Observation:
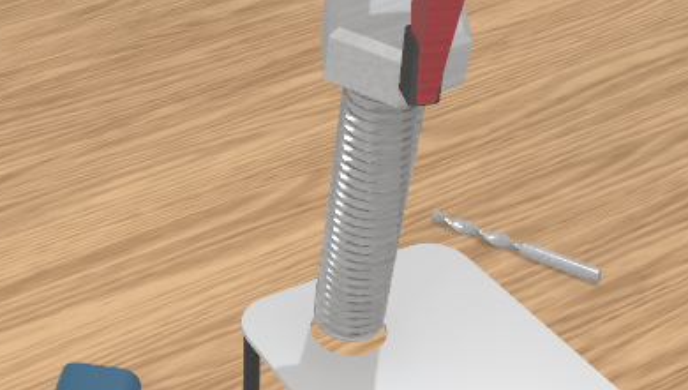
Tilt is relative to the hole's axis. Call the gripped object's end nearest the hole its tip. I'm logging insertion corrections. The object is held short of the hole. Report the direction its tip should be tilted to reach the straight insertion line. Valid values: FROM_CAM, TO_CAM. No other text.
TO_CAM

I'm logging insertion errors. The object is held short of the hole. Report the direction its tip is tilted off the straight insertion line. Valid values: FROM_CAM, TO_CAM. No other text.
FROM_CAM

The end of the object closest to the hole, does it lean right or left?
It leans left.

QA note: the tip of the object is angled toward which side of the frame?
Left

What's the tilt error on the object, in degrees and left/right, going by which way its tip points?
3° left
